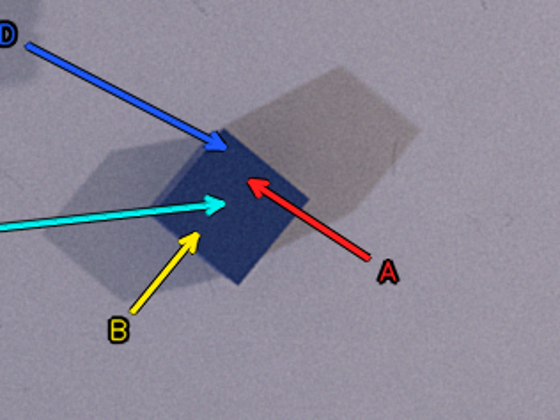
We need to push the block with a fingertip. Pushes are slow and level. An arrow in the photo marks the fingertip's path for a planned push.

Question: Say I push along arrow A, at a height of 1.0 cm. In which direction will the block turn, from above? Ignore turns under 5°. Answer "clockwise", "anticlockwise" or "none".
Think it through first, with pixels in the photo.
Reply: The push goes from (367, 257) to (250, 181).
In the photo, it goes mostly left.
The center of mass is at (223, 205).
The push's line passes above the center of mass.
Pushing left, above the center of mass, turns it counterclockwise.
Answer: anticlockwise
